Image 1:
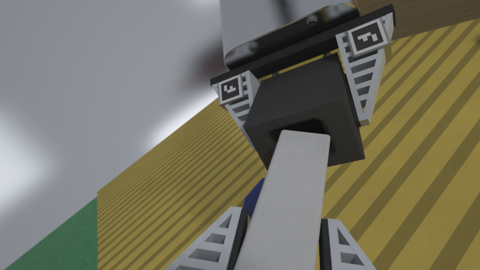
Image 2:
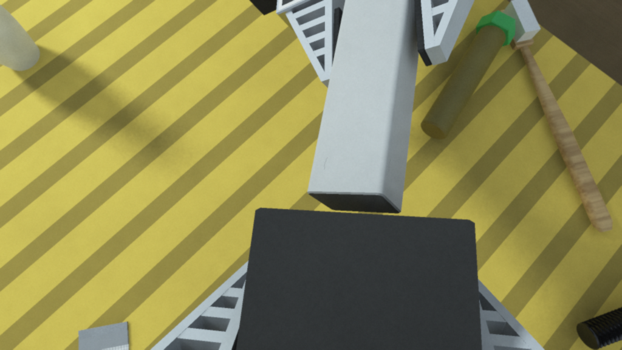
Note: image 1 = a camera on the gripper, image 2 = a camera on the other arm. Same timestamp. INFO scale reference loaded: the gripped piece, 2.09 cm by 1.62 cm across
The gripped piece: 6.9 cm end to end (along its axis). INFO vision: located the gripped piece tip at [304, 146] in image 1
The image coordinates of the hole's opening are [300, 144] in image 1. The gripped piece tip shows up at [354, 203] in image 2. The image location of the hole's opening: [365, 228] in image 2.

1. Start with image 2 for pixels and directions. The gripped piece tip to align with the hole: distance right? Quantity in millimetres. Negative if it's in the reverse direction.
3

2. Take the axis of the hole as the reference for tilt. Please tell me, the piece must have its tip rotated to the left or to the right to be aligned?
To the right.

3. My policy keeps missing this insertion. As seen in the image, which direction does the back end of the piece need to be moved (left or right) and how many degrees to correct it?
Left, 6 degrees

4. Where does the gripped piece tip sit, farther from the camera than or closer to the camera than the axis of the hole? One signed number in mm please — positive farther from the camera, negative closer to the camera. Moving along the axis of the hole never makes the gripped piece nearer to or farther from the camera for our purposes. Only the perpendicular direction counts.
-2

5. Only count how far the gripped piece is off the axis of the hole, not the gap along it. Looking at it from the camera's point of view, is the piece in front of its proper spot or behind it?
front

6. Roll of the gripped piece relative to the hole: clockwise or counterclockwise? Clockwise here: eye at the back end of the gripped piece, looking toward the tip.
Clockwise

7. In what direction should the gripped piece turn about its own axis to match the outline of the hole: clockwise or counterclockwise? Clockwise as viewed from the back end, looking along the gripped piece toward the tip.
Counterclockwise
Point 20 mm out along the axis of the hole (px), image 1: [297, 172]
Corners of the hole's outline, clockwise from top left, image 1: [266, 134], [319, 119], [334, 154], [283, 166]
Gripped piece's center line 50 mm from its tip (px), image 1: [282, 245]
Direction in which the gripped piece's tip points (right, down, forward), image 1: [0.31, -0.59, 0.75]
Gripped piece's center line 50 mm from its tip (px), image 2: [378, 45]
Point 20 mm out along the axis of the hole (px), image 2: [368, 157]
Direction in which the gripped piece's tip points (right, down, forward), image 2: [-0.18, 0.93, -0.31]
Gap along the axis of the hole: 6 mm
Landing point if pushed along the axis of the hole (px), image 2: [353, 225]
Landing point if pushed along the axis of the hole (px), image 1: [305, 138]

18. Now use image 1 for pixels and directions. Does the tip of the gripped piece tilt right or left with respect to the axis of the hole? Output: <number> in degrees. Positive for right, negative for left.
5

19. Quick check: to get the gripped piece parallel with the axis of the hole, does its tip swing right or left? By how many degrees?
Left, 5 degrees

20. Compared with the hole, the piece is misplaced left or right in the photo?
Right

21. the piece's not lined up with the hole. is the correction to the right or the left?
to the left
